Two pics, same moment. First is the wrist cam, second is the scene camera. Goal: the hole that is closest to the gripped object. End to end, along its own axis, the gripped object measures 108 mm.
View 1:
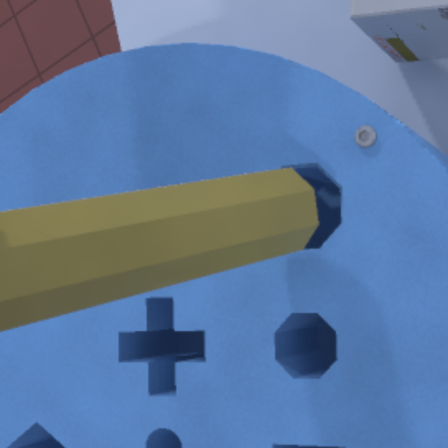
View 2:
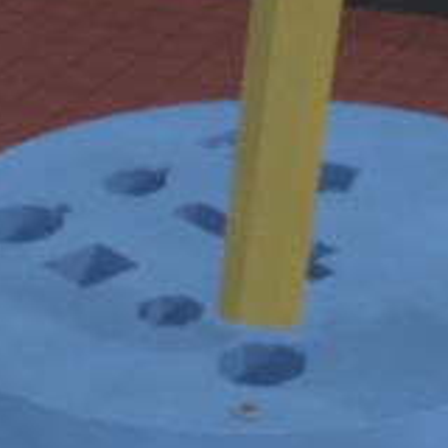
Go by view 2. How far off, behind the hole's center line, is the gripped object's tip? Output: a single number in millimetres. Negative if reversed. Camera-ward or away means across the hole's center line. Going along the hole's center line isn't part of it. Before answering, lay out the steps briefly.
View 2: leading end at (257,320), hole at (259,361)
View 1: leading end at (284,210), hole at (300,208)
Let g be the gap along the axis, d the offset away from view 2's camera, and s the offset to the right in view 2
s ≈ -0.5 mm
In view 2 it looks 9.8 mm out along the axis: 0.86 g + 0.51 d = 9.8
In view 1 it looks 1.3 mm across the axis (down is positive): 0.9 d - 0.43 s = 1.3
Solving: g = 10.7 mm, d = 1.2 mm
Answer: 1.2

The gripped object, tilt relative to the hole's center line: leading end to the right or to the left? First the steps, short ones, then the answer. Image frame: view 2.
Leading end at (257,320)
50 mm back along its center line: (284,105)
If it were straight, that would be at (257,120)
The difference has a component of 27.6 px to the right
At about 4.47 px/mm, that's 27.6 / 4.47 = 6.2 mm
Its rear end leans asin(6.2 / 50) = 7° that way, so its leading end points to the left
Answer: Left

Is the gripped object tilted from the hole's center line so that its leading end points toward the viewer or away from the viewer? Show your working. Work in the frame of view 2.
If it were straight, the gripped object would be seen about 61° from end-on
It's seen about 82° from end-on
Its rear end leans 82 - 61 = 21° away from the viewer, so its leading end points toward the viewer
Answer: Toward
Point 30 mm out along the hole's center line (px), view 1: (253,198)
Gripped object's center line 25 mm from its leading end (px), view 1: (212,225)
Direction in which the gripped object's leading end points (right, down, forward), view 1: [0.64, -0.18, 0.74]
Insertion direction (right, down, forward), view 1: [0.38, 0.01, 0.92]
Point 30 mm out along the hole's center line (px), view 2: (259,249)
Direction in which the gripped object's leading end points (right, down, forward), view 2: [-0.10, 0.96, 0.27]
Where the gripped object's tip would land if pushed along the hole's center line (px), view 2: (257,359)
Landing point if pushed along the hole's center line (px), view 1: (299,213)

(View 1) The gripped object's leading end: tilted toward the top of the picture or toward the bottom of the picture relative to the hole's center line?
Up

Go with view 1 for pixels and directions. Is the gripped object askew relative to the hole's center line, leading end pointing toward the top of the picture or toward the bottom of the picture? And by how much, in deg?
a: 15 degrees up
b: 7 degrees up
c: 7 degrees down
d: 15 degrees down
a
